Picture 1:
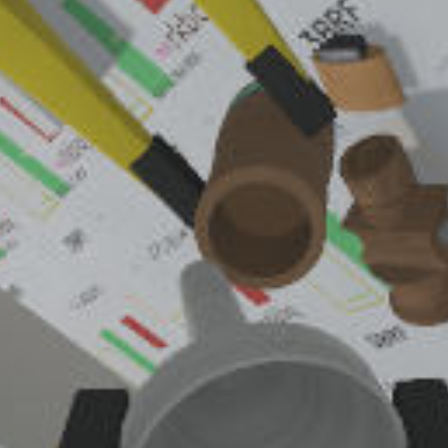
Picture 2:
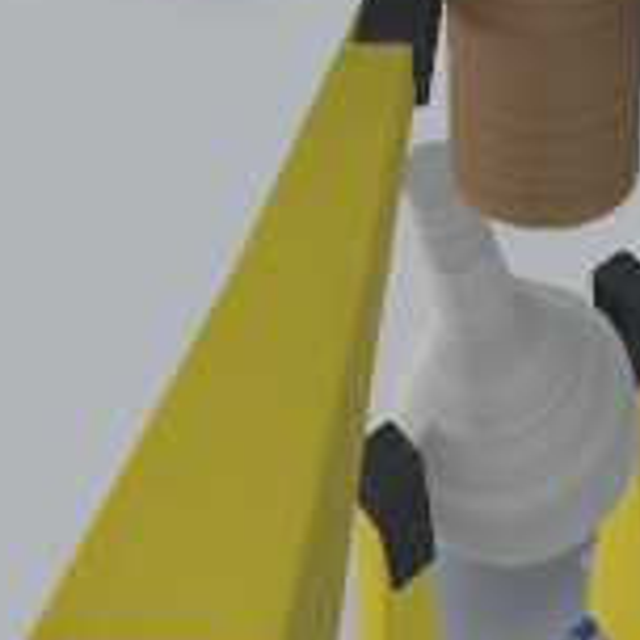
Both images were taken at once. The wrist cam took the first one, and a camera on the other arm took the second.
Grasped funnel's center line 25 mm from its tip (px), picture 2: (469, 277)
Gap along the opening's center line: 1.4 mm
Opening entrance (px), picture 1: (259, 231)
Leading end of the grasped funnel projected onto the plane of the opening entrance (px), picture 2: (430, 159)
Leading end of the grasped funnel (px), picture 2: (431, 168)
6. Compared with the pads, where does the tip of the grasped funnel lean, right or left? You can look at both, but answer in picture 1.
Left
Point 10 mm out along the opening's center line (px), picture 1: (256, 250)
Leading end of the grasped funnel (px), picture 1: (201, 282)
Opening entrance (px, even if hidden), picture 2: (544, 163)
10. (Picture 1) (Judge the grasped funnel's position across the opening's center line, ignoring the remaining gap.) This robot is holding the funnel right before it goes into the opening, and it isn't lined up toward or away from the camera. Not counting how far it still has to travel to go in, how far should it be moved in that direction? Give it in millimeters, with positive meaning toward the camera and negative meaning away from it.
+13.6 mm
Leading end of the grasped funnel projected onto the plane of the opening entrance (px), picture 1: (202, 279)
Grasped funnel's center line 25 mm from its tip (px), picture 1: (222, 341)
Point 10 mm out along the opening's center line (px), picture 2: (543, 220)
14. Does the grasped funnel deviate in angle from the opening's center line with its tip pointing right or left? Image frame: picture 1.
Left
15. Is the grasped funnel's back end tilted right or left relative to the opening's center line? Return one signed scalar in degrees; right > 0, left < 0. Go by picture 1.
15
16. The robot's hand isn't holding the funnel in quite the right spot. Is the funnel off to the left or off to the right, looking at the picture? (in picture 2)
It's off to the left.
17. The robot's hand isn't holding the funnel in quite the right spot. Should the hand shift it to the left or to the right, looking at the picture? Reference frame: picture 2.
It should shift it to the right.
